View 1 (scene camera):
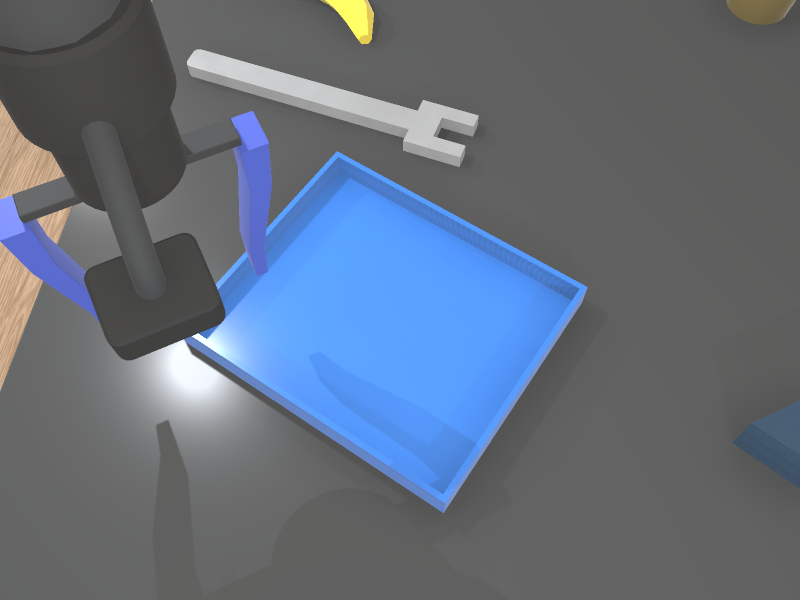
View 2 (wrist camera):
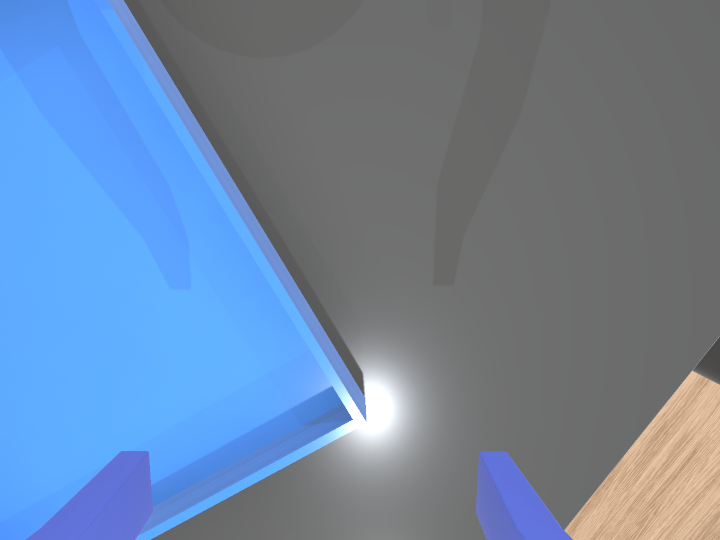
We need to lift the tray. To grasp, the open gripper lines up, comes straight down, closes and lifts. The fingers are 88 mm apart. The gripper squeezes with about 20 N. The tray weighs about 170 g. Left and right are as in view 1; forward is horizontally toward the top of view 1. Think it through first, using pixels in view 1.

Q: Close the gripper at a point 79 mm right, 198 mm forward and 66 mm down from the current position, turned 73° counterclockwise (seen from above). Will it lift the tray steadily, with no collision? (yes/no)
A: Open fingertips: (326, 80) and (337, 162)
Their height above the table: 14 mm
Way in: a finger hits the tray at (349, 161).
Answer: no
